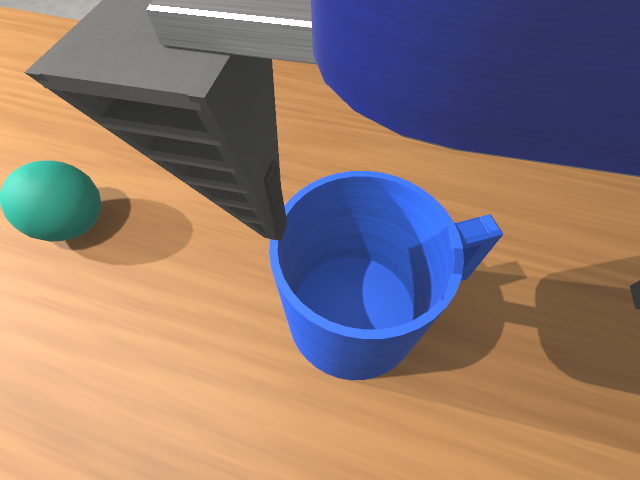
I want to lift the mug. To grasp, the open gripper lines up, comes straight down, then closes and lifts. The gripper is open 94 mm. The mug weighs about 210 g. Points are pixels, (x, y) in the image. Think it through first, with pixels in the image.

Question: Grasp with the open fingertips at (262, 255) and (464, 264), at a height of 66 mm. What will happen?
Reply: Way in: clear.
The fingers overlap it by 18 mm from their tips.
Width at the pads: 80 mm
Once gripped, the pads press on it head-on.
Weight: about 210 g
Center of mass: (367, 286), 10 mm horizontally from the middle of where it's gripped
The pads can hold that.
Answer: It's held firmly, and lifts cleanly.
